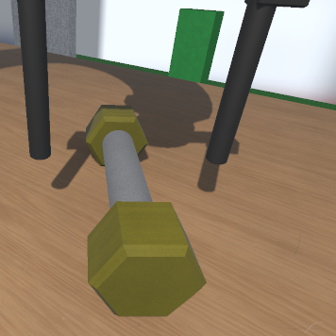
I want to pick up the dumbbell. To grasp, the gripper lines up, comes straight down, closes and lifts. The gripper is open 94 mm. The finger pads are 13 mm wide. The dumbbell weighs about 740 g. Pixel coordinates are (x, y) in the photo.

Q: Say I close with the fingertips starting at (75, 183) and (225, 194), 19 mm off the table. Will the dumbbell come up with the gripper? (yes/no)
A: yes
